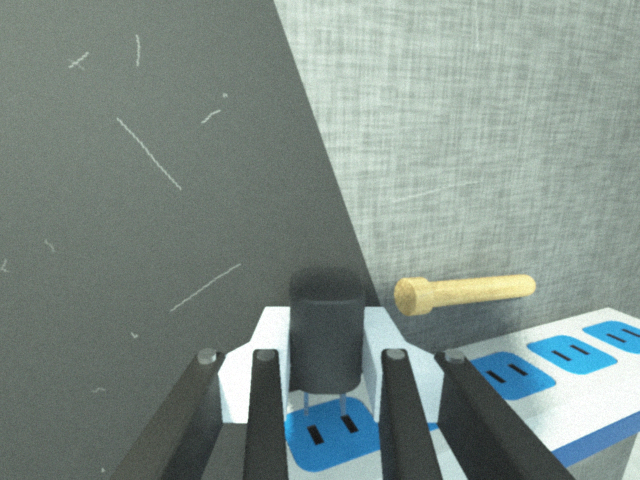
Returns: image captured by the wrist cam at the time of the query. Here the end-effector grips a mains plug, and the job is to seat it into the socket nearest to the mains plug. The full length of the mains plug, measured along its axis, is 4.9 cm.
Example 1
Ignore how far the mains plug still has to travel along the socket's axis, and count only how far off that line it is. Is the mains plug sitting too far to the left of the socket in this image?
Yes
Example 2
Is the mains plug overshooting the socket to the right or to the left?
left
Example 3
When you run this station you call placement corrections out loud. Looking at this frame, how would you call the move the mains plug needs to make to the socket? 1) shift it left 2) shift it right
2
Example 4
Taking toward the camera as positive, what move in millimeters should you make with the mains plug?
6 mm
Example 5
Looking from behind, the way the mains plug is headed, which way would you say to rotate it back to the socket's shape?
Counterclockwise.
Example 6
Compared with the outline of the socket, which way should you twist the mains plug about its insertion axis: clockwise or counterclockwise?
Twist it counterclockwise.
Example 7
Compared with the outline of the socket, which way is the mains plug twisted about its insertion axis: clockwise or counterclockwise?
It's twisted clockwise.
